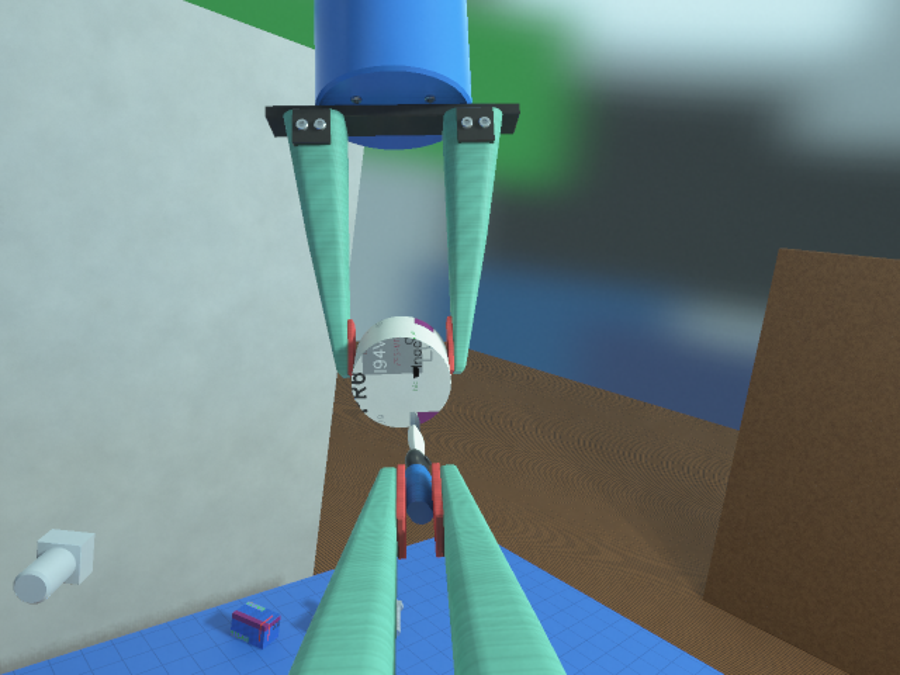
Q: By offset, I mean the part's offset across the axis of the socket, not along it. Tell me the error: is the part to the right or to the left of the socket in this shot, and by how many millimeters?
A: To the left, 1 millimeter

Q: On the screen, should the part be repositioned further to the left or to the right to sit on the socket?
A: It should be repositioned further to the right.

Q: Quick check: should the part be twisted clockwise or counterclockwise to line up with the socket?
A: clockwise

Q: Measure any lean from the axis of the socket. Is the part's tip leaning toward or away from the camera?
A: It's leaning toward the camera.

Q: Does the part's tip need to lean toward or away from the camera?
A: It needs to lean away from the camera.

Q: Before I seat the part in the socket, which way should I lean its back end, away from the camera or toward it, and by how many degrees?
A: Toward the camera, by 3.8 degrees.

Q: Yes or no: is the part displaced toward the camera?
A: Yes

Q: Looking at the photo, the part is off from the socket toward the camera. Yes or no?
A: Yes

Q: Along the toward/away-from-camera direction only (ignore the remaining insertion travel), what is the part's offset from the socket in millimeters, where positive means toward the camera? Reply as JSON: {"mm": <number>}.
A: {"mm": 4}
